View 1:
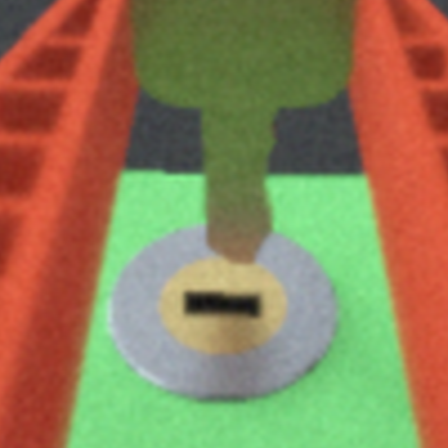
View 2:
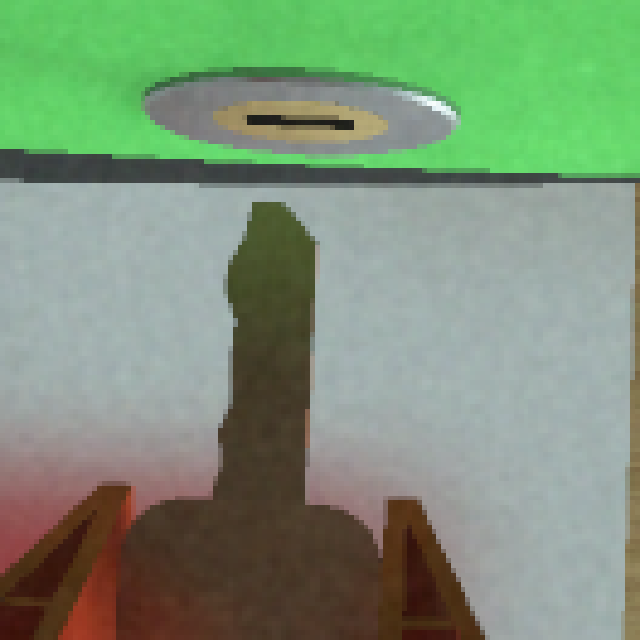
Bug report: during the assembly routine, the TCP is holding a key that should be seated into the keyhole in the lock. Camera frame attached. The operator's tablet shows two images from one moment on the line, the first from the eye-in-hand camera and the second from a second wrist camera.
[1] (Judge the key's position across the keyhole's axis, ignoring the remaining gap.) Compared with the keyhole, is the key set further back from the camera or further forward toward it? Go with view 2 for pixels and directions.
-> Further back
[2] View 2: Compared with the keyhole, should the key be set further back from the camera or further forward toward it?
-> Further forward
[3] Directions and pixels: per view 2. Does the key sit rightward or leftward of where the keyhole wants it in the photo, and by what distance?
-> Leftward, 2 mm
